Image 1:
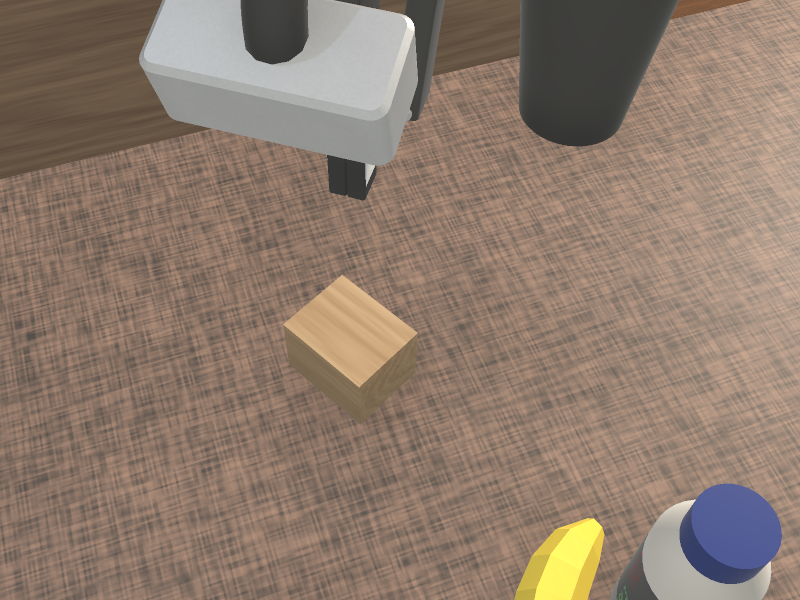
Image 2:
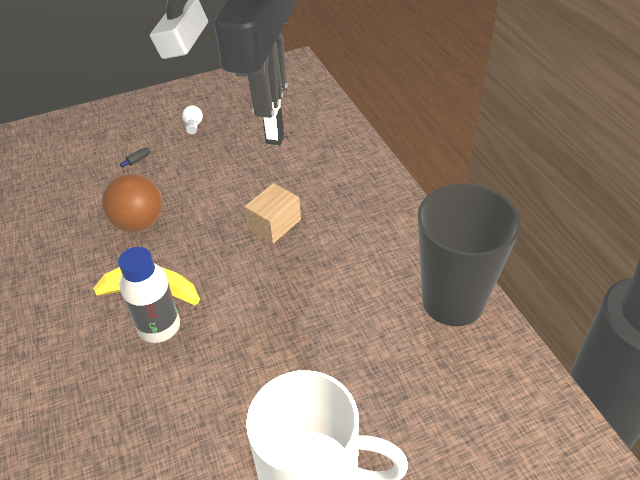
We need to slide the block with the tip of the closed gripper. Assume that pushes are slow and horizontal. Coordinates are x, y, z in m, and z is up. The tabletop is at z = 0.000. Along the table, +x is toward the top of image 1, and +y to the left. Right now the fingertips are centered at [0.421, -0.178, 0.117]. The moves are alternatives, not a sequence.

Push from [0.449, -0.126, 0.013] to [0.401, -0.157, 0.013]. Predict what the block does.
It slides, and turns counterclockwise by about 40° (seen from above).

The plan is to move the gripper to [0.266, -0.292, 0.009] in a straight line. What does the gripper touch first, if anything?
The bottle

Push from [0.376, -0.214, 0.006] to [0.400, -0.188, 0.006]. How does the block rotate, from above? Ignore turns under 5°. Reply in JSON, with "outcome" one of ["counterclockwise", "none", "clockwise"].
{"outcome": "none"}

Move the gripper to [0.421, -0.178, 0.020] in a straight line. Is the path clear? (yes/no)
no

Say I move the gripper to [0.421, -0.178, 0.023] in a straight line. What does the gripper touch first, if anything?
The block

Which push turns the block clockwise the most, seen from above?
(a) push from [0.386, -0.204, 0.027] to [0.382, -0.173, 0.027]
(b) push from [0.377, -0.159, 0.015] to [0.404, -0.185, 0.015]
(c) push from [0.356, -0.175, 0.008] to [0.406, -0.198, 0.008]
(a)

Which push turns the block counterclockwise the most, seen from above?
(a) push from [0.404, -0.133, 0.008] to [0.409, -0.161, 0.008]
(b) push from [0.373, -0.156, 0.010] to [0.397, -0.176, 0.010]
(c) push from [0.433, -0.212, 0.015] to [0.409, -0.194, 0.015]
(b)
